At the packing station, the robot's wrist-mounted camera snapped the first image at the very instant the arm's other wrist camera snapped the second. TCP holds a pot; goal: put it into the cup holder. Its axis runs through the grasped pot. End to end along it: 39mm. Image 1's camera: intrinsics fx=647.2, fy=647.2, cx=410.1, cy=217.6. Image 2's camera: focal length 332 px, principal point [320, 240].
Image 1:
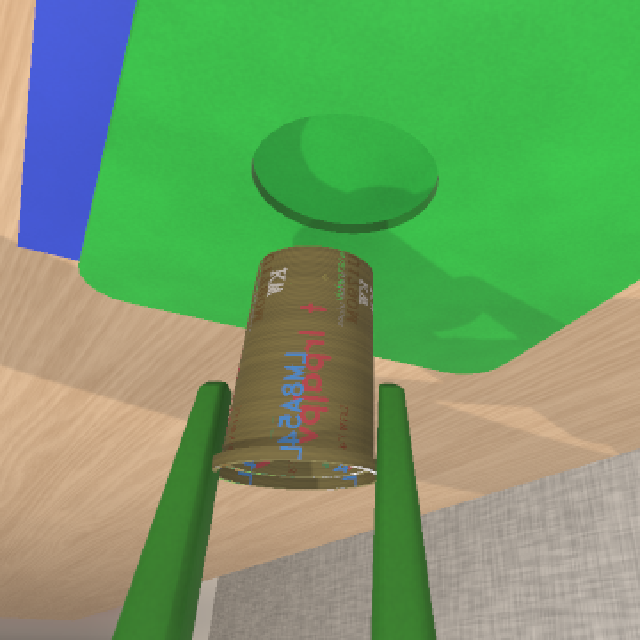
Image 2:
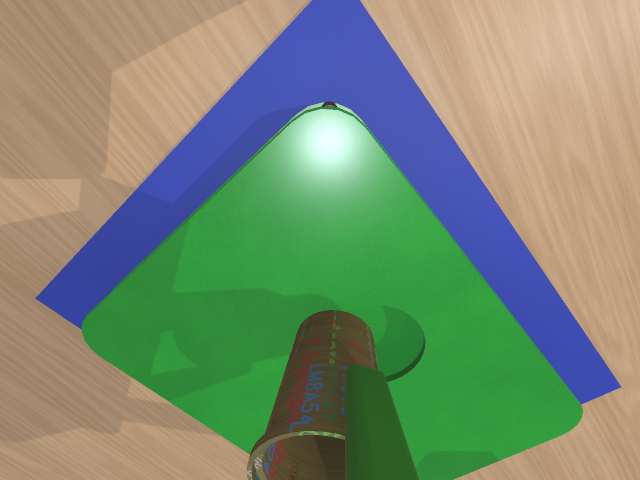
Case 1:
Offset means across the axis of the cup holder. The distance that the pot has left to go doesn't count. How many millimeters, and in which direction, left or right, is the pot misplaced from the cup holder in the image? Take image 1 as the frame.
4.2 mm, left
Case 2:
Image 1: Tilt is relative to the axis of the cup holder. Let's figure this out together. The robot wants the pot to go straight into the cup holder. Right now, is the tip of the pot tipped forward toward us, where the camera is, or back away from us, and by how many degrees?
Forward toward us, 5 degrees.
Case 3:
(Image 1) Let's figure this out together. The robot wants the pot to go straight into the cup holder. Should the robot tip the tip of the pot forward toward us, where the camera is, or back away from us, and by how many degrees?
Back away from us, 5 degrees.
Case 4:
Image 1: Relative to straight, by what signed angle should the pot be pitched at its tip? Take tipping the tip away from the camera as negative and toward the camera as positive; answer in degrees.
-5°
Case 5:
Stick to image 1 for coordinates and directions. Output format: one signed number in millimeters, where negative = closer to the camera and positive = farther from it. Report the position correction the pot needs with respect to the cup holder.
-17.6
